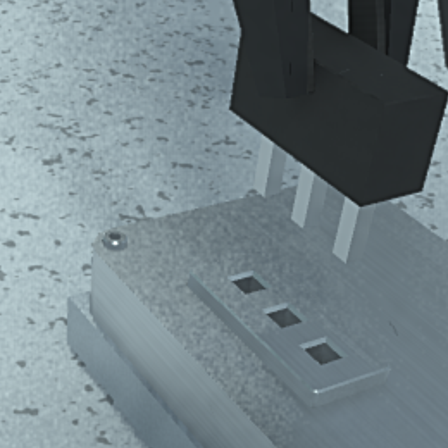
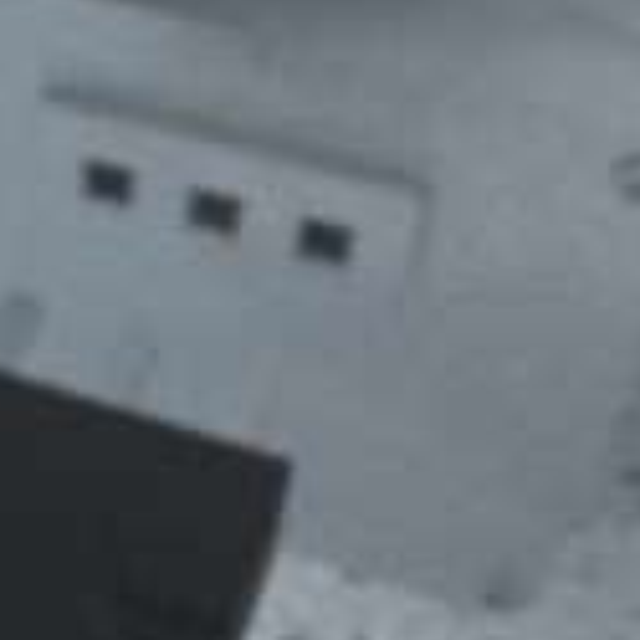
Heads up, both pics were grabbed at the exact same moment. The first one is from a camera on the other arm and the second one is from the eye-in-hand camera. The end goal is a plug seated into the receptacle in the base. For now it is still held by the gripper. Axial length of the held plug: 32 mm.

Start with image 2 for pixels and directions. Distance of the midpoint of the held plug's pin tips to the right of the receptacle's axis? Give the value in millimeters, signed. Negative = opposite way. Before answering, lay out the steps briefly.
Leading end at [140, 340], receptacle at [213, 215]
Gap along the axis ≈ 21.3 mm
Pushed straight in, it lands at [208, 211]
Its miss has a component of 5.6 px to the left
Scale that way ≈ 9.46 px/mm
Offset = 5.6 / 9.46 = 0.6 mm
So: -0.6
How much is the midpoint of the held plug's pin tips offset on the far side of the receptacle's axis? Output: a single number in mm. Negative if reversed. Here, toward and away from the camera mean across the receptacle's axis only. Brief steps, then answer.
Image 2: leading end at [140, 340], receptacle at [213, 215]
Image 1: leading end at [305, 221], receptacle at [285, 314]
Let g be the gap along the axis, d the offset away from image 2's camera, and s the offset to the right in image 2
s ≈ -0.6 mm
In image 2 it looks 13.8 mm out along the axis: 0.66 g + 0.75 d = 13.8
In image 1 it looks 0.1 mm across the axis (right is positive): 0.89 d - 0.46 s = 0.1
Solving: g = 21.1 mm, d = -0.2 mm
So: -0.2
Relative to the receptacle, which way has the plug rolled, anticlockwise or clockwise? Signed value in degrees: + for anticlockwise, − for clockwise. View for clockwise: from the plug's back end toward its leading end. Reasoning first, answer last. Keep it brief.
Across its leading end, its midline runs from [9, 301] to [279, 381]
Matched to the receptacle, that would run from [9, 301] to [279, 381]
So it's rolled about 0°
So: 0
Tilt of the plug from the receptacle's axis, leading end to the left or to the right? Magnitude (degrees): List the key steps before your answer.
Leading end at [140, 340]
10 mm back along its center line: [104, 410]
If it were straight, that would be at [104, 410]
The difference has a component of 0.1 px to the right
At about 10.95 px/mm, that's 0.1 / 10.95 = 0.0 mm
Its back end leans asin(0.0 / 10) = 0° that way
So: 0 degrees
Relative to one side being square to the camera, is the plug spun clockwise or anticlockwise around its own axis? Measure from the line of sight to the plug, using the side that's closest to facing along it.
Anticlockwise
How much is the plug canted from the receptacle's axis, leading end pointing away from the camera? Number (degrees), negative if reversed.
0
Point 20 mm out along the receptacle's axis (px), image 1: [303, 226]
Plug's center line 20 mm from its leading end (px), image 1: [326, 120]
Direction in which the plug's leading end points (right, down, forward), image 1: [-0.07, 0.80, 0.59]
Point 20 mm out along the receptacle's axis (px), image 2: [150, 336]
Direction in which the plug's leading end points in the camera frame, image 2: [0.37, -0.61, 0.70]
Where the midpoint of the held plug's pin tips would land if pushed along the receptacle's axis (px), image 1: [285, 316]
